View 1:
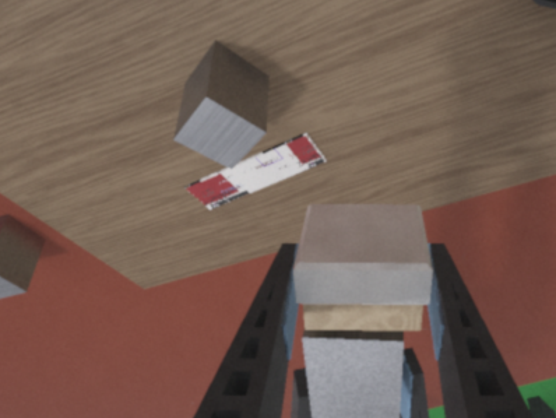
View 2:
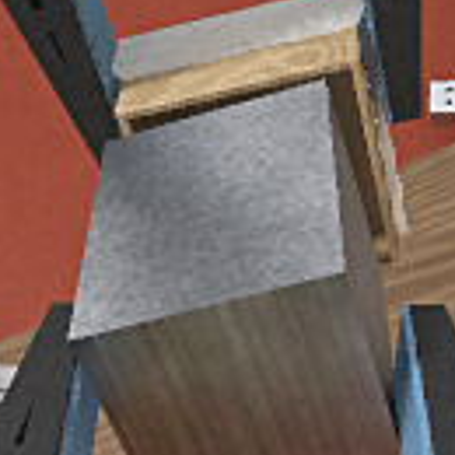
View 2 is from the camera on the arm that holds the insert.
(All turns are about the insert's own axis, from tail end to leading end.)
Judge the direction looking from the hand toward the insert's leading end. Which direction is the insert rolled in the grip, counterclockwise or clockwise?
counterclockwise
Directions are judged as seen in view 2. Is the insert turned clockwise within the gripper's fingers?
no
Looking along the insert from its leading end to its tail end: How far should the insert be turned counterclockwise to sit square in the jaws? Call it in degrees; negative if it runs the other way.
17.5
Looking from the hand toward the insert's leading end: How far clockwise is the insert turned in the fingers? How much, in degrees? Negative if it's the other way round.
-17.5
